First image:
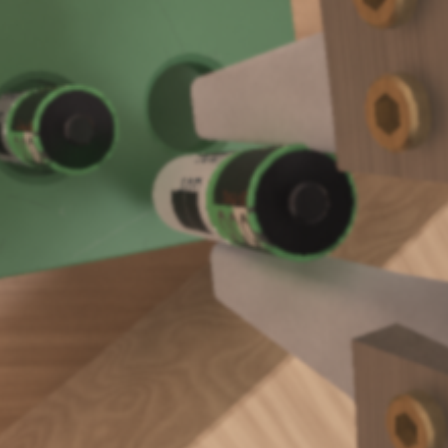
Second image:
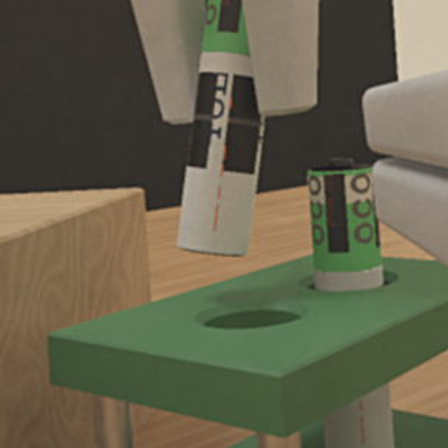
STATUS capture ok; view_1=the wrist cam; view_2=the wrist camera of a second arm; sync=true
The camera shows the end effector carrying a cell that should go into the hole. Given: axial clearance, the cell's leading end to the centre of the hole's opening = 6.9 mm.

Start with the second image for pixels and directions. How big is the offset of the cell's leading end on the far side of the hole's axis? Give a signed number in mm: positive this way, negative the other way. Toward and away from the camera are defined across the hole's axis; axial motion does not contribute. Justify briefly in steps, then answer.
The second image: tip at (212, 251), hole at (251, 313)
The first image: tip at (190, 194), hole at (193, 107)
Let g be the gap along the axis, d the offset away from the second image's camera, and s the offset to the right in the second image
s ≈ -5.0 mm
In the second image it looks 9.3 mm out along the axis: 0.97 g + 0.23 d = 9.3
In the first image it looks 11.8 mm across the axis (down is positive): 0.75 d - 0.67 s = 11.8
Solving: g = 6.9 mm, d = 11.3 mm
Final answer: 11.3
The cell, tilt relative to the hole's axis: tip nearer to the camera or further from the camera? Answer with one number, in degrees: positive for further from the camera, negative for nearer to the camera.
-4
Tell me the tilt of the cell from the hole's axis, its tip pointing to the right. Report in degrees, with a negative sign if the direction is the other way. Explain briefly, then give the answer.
Tip at (212, 251)
30 mm back along its center line: (237, 49)
If it were straight, that would be at (198, 47)
The difference has a component of 39.0 px to the right
At about 6.79 px/mm, that's 39.0 / 6.79 = 5.7 mm
Its tail end leans asin(5.7 / 30) = 11° that way, so its tip points to the left
Final answer: -11
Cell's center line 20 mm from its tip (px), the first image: (230, 197)
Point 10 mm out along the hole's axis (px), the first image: (224, 106)
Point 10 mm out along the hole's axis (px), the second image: (246, 240)
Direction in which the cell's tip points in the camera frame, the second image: [-0.12, 0.99, -0.07]
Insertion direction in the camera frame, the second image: [0.07, 1.00, 0.01]
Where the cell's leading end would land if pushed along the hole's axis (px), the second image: (215, 298)
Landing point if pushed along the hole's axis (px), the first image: (170, 190)
